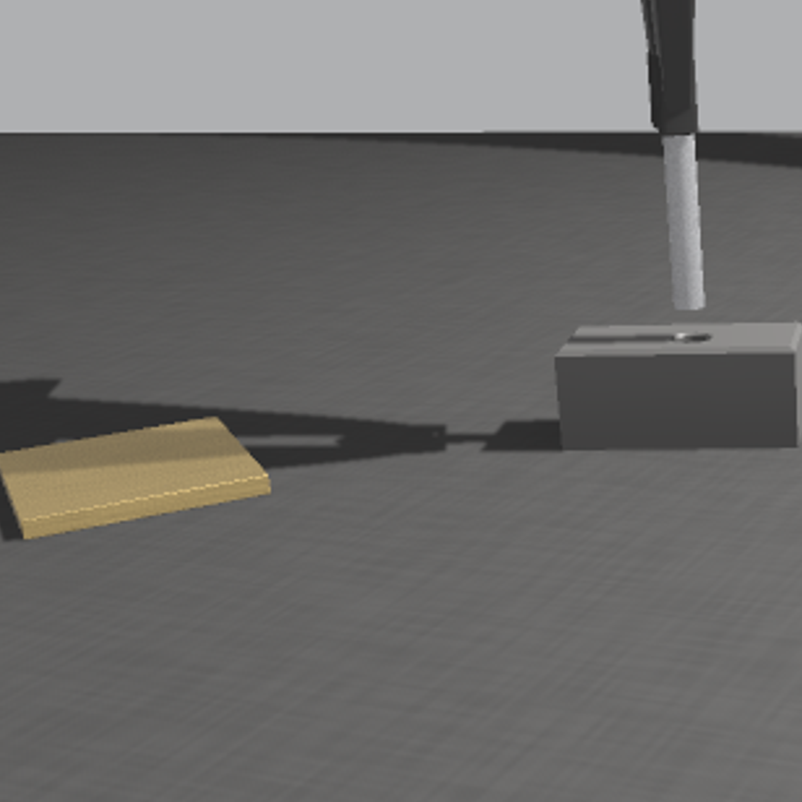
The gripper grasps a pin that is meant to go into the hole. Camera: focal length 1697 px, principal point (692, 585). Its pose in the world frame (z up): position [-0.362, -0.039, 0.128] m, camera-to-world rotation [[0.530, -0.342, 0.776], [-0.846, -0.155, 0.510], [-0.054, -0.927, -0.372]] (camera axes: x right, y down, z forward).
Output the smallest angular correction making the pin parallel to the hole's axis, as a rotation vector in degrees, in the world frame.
[0, 0, 0]

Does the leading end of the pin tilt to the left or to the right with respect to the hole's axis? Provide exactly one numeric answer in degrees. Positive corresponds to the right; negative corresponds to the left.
0

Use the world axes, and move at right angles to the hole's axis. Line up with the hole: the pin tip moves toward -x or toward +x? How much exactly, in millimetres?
0.1 mm -x

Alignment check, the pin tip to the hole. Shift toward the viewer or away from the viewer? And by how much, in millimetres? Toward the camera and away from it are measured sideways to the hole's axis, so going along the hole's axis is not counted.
Unclear from this view: probably between 9.0 mm toward and 3.0 mm away. A closer look or another angle would help.

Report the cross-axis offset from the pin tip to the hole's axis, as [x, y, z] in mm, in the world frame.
[-0.1, -0.1, 0.0]

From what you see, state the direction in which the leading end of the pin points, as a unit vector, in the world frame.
[0.00, -0.01, -1.00]
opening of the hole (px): (691, 337)
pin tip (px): (689, 307)
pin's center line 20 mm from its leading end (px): (684, 227)
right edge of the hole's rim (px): (710, 336)
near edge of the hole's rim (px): (691, 342)
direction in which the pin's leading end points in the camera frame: [0.06, 0.93, 0.37]
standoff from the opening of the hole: 7.9 mm
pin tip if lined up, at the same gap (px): (689, 307)
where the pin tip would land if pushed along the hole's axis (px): (691, 337)
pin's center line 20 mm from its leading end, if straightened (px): (684, 227)
